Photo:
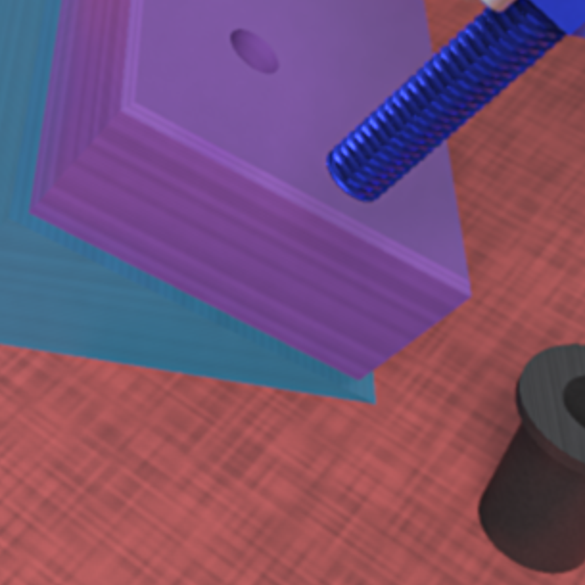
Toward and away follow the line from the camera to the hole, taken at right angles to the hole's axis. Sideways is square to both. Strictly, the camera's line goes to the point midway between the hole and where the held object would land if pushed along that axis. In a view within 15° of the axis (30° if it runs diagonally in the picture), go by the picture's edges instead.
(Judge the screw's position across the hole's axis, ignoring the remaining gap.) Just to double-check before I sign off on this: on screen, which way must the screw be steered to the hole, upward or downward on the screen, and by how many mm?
Upward, 20.0 mm
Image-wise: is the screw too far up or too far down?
Too far down
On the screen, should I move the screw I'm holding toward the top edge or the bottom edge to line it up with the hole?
top
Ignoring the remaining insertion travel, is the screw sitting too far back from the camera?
No.
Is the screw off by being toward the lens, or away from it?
Toward the lens, 32.6 mm.
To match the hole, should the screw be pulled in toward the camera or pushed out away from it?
Pushed out
